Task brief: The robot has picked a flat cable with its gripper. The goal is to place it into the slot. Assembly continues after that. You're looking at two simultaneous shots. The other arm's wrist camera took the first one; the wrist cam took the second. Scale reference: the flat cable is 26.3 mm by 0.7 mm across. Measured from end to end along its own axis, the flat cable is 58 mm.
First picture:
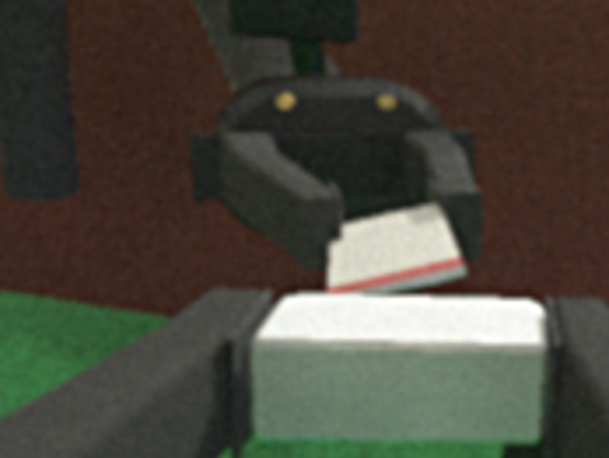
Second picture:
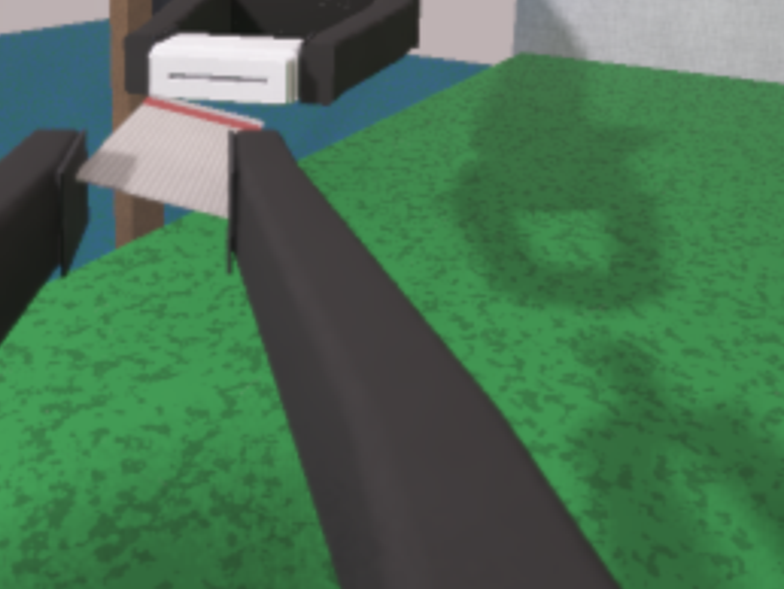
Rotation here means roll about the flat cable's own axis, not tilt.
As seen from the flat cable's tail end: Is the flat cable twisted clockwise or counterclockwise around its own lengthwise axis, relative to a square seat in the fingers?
clockwise

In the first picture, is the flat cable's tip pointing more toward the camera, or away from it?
toward

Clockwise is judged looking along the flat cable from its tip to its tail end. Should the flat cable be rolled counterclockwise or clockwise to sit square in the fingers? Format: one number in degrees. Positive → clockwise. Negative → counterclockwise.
+13

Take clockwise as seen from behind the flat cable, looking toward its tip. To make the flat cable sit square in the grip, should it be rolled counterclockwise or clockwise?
counterclockwise

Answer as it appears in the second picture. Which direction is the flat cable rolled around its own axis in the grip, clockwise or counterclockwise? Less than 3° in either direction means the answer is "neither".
clockwise

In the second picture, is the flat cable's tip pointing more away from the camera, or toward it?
away
